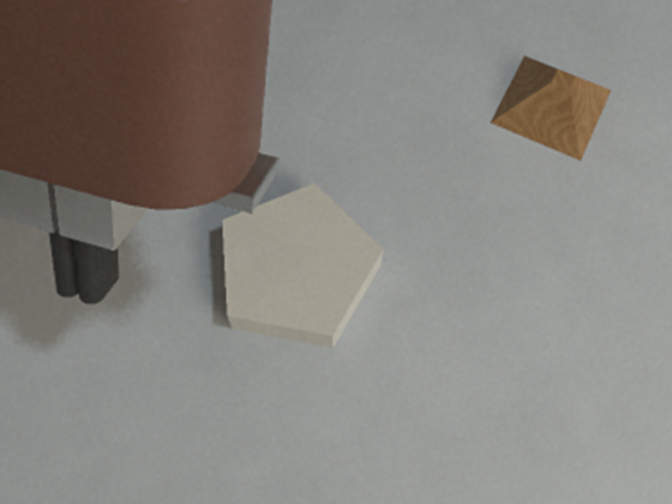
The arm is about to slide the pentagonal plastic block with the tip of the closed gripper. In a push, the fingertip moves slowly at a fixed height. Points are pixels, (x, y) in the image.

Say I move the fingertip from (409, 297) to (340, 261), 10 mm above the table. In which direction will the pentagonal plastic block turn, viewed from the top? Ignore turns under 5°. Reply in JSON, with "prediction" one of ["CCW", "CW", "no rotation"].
{"prediction": "CCW"}
